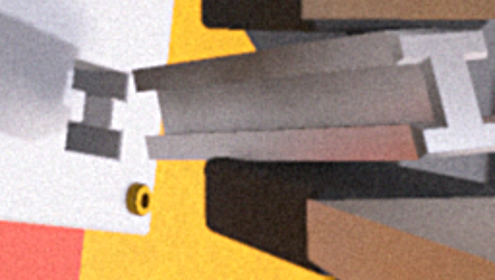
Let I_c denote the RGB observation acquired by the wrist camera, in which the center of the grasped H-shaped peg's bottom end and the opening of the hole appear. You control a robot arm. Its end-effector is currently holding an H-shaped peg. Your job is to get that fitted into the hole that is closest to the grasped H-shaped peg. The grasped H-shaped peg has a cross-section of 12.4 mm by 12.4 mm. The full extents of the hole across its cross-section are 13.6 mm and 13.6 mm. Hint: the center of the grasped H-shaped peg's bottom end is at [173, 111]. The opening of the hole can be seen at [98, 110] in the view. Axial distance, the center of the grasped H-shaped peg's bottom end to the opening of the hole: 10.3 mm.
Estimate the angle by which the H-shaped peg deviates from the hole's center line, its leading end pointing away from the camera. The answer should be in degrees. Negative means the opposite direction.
+17
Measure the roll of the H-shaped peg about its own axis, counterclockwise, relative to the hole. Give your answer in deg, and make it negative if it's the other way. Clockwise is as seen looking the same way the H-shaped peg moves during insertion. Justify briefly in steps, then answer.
Across its leading end, its midline runs from [165, 71] to [181, 152]
Matched to the hole, that would run from [172, 71] to [174, 151]
So it's rolled about 12° counterclockwise
So: +12
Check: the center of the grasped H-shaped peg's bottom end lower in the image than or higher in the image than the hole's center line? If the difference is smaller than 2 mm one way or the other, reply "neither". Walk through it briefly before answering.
Leading end at [173, 111], hole at [98, 110]
Gap along the axis ≈ 10.3 mm
Pushed straight in, it lands at [100, 103]
Its miss has a component of 6.7 px up in the image
Scale that way ≈ 6.65 px/mm
Offset = 6.7 / 6.65 = 1.0 mm
So: neither
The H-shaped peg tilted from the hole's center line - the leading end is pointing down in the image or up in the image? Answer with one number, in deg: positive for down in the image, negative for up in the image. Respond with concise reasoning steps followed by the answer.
Leading end at [173, 111]
30 mm back along its center line: [425, 92]
If it were straight, that would be at [478, 143]
The difference has a component of 44.6 px up in the image
At about 9.74 px/mm, that's 44.6 / 9.74 = 4.6 mm
Its back end leans asin(4.6 / 30) = 9° that way, so its leading end points down in the image
So: +9
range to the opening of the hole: 13.1 cm
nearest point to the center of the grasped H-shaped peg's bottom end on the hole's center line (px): [170, 118]
